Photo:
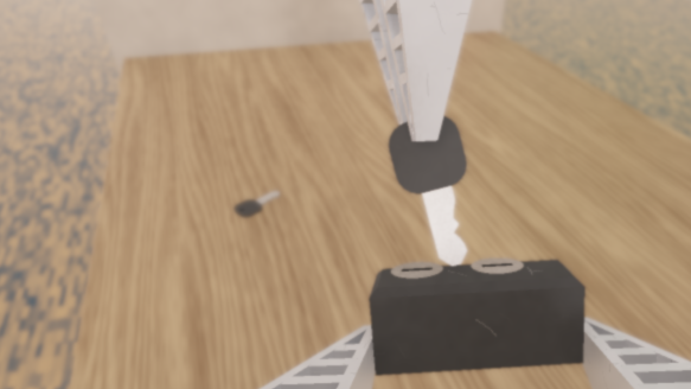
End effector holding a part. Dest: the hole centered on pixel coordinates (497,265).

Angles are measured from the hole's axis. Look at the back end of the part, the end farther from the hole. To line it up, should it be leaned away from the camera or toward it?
Toward it
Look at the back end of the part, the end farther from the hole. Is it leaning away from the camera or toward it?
Away
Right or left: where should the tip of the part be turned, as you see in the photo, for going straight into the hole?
left
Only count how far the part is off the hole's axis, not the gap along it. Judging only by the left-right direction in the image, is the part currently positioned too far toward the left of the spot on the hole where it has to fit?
Yes
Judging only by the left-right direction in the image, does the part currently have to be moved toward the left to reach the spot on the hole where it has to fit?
No
